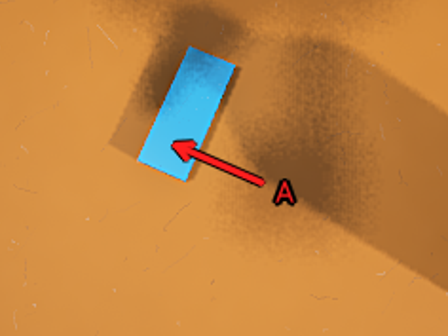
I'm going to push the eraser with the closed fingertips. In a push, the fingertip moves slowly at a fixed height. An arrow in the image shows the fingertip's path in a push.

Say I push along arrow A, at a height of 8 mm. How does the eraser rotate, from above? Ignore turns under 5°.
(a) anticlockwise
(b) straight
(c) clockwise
c
